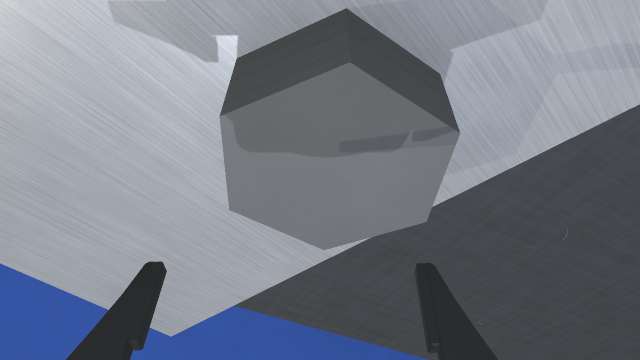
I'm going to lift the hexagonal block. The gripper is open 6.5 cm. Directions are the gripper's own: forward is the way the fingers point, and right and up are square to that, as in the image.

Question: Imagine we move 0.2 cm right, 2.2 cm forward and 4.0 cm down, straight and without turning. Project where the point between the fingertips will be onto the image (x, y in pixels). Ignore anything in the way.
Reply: [304, 277]

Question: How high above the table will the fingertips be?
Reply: 5.4 cm

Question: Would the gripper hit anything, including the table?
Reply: No

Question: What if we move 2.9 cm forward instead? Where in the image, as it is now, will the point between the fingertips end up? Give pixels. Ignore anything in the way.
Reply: [295, 187]

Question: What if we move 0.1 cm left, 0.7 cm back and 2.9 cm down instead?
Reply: [291, 342]

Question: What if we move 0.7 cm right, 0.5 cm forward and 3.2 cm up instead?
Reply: [313, 161]

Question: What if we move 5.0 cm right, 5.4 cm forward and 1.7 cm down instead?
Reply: [434, 169]
